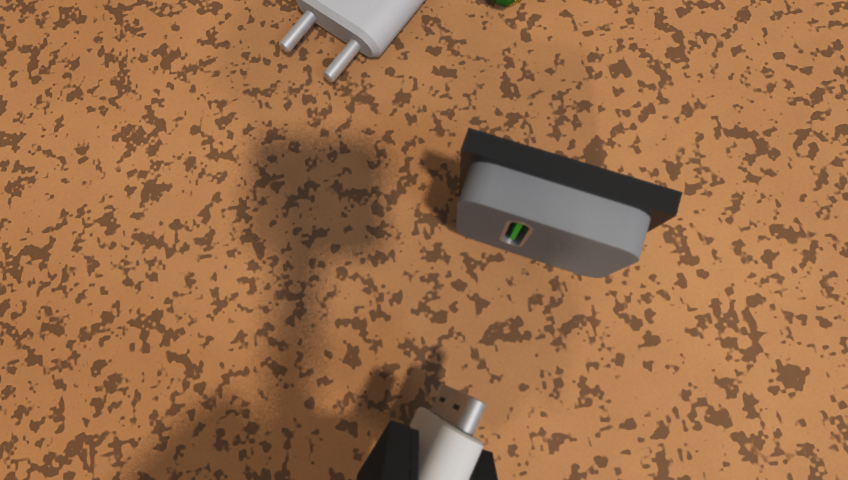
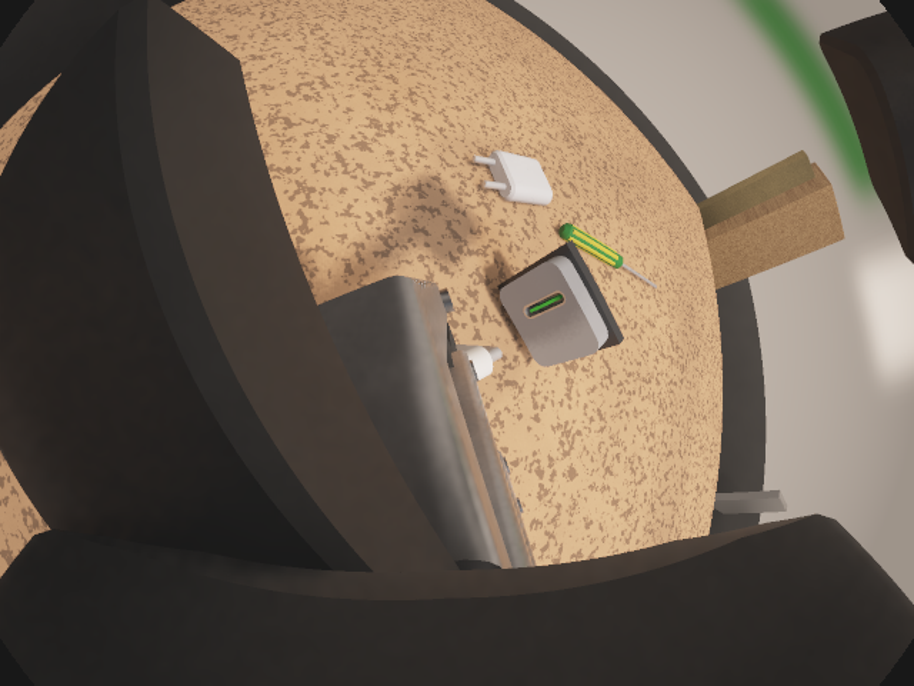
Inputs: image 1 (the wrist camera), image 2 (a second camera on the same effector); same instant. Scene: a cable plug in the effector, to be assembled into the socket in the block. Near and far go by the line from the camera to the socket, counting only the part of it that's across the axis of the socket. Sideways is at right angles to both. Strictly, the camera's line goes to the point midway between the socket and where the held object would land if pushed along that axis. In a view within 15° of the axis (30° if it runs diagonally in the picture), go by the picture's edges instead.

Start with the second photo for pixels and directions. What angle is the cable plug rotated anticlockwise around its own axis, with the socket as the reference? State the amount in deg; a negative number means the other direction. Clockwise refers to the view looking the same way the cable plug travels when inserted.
-19
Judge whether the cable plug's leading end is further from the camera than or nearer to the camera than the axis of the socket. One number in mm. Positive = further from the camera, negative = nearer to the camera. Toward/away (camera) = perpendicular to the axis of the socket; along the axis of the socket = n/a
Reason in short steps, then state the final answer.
The second photo: leading end at x=477, y=351, socket at x=543, y=305
The first photo: leading end at x=463, y=393, socket at x=515, y=234
Let g be the gap along the axis, d the offset away from the second photo's camera, and s the offset downward in the second photo
s ≈ -0.1 mm
In the second photo it looks 27.9 mm out along the axis: 0.66 g + 0.75 d = 27.9
In the first photo it looks 39.8 mm out along the axis: 0.97 g + 0.24 d - 0.02 s = 39.8
Solving: g = 40.7 mm, d = 1.4 mm
Answer: 1.4
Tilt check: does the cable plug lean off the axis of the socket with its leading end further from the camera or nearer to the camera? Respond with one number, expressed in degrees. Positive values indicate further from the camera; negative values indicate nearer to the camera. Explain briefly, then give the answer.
If it were straight, the cable plug would be seen about 55° from end-on
It's seen about 48° from end-on
Its tail end leans 55 - 48 = 7° nearer to the camera, so its leading end points further from the camera
Answer: 7
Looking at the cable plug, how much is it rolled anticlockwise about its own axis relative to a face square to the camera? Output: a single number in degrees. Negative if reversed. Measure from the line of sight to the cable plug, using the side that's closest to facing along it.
-21
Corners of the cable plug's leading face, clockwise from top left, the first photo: x=441, y=382, x=473, y=396, x=489, y=405, x=455, y=390
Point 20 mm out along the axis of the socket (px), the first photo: x=490, y=310
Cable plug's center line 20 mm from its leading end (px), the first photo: x=425, y=474
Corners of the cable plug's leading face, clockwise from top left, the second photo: x=454, y=343, x=500, y=346, x=503, y=359, x=456, y=354
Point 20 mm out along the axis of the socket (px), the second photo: x=515, y=325
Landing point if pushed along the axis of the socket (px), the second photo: x=541, y=306
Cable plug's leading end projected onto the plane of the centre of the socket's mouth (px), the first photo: x=514, y=235
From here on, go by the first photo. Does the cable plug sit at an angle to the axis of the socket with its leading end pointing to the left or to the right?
Right
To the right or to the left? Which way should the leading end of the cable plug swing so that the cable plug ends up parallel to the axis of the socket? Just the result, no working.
Left
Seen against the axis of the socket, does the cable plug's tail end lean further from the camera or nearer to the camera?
Nearer
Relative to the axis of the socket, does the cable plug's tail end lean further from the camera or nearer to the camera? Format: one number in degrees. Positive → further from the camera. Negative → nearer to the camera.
-6
